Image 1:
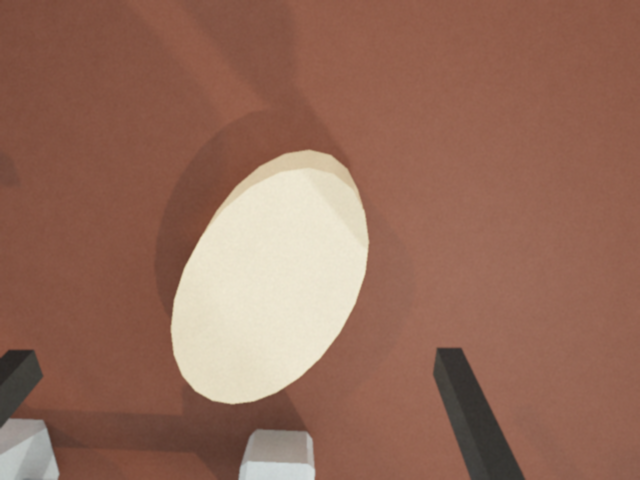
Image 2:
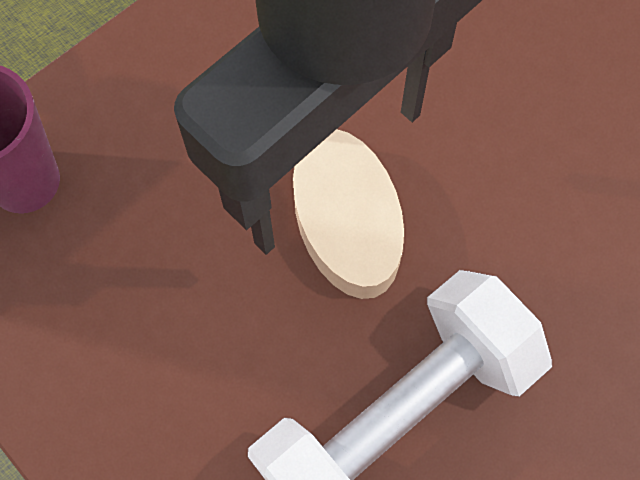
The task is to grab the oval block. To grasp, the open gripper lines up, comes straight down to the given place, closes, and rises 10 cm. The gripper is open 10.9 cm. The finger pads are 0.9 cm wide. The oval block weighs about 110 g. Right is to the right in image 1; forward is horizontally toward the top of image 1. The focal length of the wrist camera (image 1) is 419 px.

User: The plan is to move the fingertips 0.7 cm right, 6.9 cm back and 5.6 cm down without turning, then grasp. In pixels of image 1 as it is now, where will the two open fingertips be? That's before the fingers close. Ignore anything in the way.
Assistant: [168, 395] and [402, 394]

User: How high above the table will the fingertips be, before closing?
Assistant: 0.6 cm

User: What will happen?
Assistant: The fingers miss it, and close on air.
